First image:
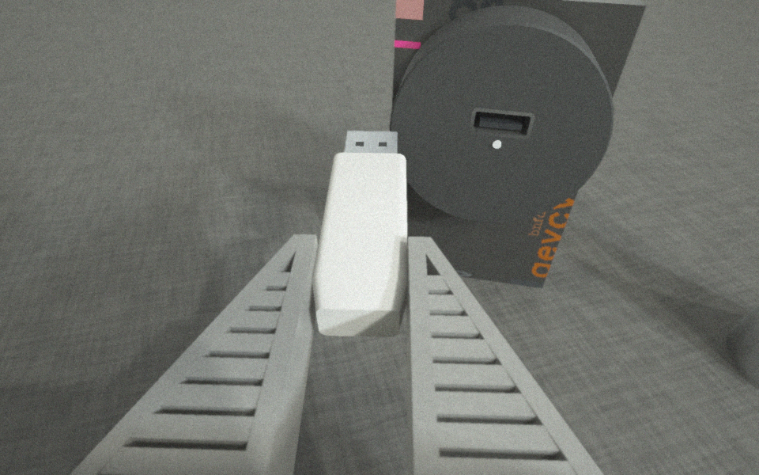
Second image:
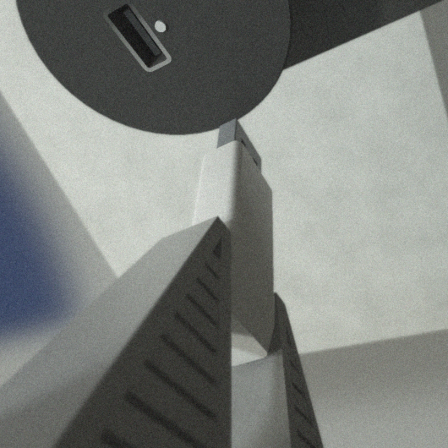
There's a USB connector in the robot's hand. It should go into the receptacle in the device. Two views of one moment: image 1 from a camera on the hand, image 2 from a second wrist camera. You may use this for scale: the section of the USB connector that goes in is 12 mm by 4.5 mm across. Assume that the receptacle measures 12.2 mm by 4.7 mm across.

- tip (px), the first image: (372, 138)
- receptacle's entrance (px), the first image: (501, 123)
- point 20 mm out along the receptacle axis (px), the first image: (503, 168)
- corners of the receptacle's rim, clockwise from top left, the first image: (475, 111), (531, 116), (526, 135), (472, 130)
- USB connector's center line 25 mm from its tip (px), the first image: (367, 207)
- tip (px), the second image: (241, 143)
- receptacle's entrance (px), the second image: (138, 37)
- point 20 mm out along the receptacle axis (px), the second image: (118, 106)
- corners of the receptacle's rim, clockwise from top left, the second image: (106, 15), (127, 3), (167, 58), (148, 68)
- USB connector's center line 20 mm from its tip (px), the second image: (237, 199)
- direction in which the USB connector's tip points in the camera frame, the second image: [0.03, -0.71, 0.71]
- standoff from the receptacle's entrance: 3 mm
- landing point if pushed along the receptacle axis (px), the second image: (241, 135)
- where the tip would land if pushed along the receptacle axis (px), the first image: (374, 134)
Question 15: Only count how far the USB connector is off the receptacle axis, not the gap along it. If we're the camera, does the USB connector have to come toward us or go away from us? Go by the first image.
toward us
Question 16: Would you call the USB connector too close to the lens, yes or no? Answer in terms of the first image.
No
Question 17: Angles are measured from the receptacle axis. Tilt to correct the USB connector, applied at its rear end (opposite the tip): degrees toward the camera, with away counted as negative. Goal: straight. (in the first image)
4°
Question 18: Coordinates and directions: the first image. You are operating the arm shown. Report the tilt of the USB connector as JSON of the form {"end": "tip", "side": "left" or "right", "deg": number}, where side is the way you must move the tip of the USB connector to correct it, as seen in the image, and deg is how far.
{"end": "tip", "side": "right", "deg": 9}
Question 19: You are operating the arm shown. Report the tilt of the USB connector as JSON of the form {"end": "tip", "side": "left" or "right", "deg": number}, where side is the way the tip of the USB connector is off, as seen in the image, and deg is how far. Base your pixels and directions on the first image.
{"end": "tip", "side": "left", "deg": 9}
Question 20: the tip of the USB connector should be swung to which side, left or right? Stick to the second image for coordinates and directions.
left
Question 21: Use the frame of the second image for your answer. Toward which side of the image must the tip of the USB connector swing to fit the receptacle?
Left
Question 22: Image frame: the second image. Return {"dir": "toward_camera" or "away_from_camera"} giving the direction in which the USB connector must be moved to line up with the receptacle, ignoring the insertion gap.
{"dir": "toward_camera"}
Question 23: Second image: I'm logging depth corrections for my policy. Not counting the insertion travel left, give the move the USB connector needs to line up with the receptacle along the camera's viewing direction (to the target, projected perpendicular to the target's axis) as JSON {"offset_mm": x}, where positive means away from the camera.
{"offset_mm": -19}
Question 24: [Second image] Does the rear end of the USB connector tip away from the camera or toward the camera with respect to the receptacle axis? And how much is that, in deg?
10 deg toward
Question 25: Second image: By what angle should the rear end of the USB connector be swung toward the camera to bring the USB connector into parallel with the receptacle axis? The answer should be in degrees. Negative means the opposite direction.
-10
